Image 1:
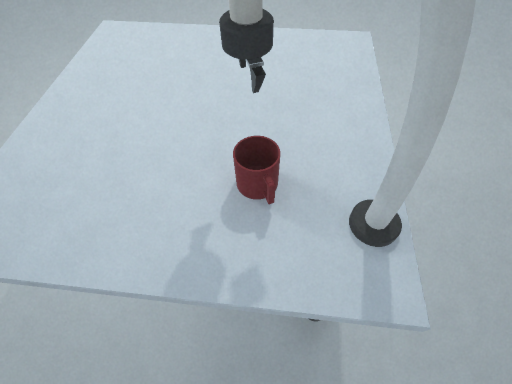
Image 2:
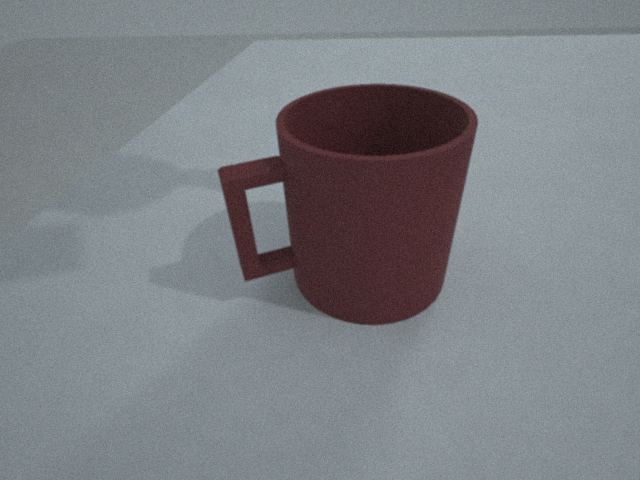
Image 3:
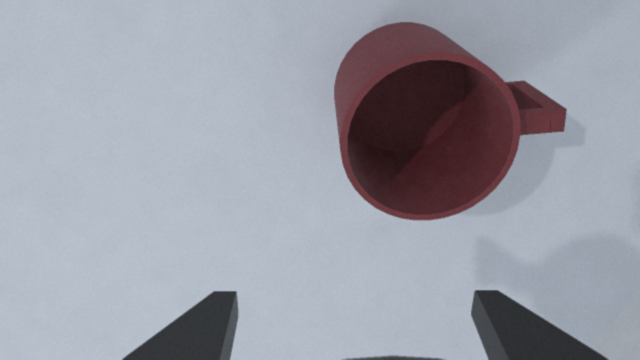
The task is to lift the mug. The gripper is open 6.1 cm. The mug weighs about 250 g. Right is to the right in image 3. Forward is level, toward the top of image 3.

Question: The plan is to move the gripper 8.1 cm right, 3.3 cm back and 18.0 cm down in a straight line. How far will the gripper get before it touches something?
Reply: About 15.5 cm
